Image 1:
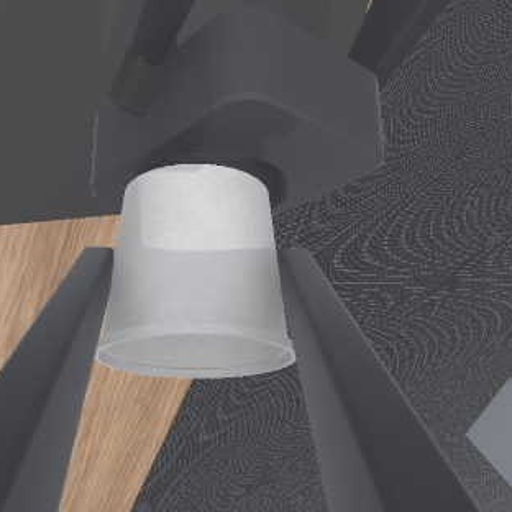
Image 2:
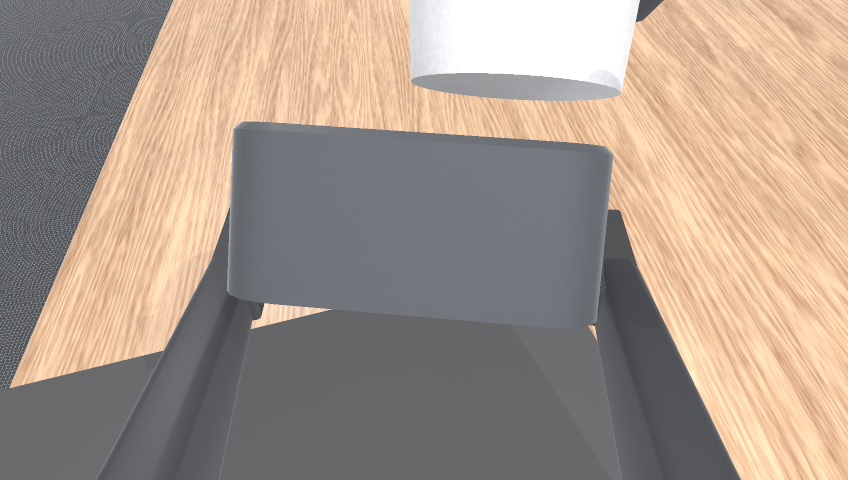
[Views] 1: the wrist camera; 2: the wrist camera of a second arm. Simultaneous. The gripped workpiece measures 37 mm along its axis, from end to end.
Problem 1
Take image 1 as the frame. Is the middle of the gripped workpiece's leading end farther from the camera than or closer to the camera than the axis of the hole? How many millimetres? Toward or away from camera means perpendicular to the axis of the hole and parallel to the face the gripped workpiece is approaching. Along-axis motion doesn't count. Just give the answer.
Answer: Closer, 14.8 mm

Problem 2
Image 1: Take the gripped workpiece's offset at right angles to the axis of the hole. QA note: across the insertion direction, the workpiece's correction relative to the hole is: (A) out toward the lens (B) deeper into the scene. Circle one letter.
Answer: B

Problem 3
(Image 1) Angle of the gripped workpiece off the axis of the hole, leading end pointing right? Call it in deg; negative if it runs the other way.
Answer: 0

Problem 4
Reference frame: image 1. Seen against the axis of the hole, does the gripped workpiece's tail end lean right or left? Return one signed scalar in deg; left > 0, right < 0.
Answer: 0

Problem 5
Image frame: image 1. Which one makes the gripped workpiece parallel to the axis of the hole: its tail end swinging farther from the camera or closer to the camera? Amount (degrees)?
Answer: 0 deg

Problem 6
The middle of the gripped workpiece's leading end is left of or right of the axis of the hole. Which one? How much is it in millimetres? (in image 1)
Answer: Left, 3.2 mm

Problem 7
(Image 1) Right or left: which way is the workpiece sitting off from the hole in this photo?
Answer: left

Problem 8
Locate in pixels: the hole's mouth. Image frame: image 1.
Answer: (210, 190)

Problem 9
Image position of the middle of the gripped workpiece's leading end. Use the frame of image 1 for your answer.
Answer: (196, 197)

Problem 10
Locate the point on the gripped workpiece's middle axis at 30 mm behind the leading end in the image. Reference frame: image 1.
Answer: (195, 326)

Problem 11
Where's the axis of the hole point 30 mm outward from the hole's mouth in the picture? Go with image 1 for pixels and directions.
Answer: (210, 305)

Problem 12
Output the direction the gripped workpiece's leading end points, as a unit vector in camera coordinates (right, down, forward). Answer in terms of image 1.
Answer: [0.00, -0.94, 0.35]

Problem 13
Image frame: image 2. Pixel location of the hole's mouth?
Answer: (438, 143)

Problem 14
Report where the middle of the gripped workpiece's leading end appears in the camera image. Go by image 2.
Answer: (513, 88)

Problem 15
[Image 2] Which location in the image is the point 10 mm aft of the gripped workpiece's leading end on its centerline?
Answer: (519, 23)

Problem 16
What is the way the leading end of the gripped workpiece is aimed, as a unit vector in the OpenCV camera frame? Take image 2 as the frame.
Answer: [-0.07, 0.99, 0.11]

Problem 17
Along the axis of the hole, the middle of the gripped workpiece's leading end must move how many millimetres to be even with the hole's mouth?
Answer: 9.0 mm

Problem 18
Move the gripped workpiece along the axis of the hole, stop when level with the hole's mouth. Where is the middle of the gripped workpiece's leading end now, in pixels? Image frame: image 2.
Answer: (509, 146)

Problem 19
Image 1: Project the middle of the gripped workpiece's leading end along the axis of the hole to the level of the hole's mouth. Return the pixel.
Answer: (196, 162)
